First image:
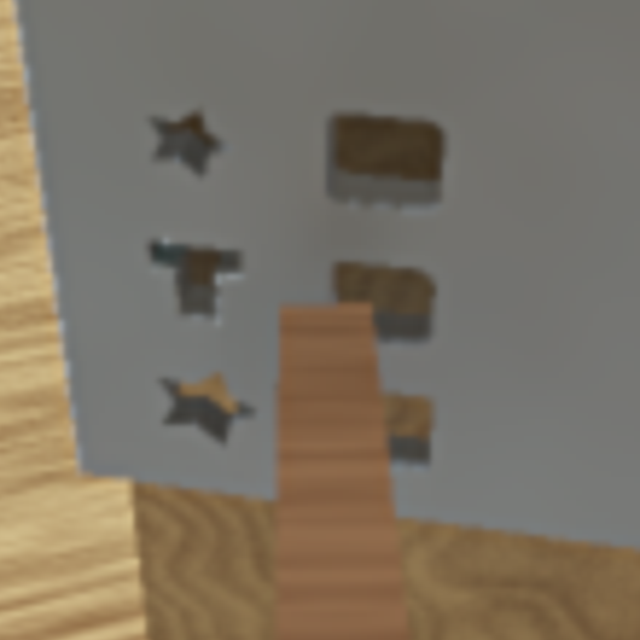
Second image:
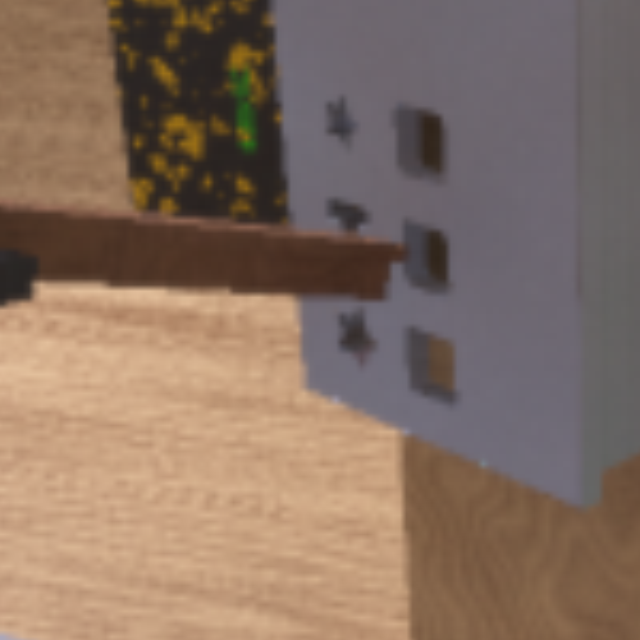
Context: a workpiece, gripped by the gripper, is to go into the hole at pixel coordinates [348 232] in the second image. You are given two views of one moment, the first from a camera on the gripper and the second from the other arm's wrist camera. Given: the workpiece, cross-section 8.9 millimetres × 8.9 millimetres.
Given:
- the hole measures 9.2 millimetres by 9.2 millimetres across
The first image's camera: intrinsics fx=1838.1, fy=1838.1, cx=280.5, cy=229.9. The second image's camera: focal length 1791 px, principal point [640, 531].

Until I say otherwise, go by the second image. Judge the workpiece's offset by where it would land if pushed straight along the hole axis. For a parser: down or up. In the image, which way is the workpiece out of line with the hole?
down
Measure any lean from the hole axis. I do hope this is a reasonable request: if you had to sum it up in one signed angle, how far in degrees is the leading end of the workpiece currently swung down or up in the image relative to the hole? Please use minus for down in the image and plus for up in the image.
-13°
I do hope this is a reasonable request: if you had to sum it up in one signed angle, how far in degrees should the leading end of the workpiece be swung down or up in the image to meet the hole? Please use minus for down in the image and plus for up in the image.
+13°
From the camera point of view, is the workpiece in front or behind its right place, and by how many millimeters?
In front, 11.9 mm
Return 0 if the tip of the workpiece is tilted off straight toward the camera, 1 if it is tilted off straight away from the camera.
1
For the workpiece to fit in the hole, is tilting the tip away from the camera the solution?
No
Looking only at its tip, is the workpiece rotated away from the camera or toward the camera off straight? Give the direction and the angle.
Away from the camera, 18°
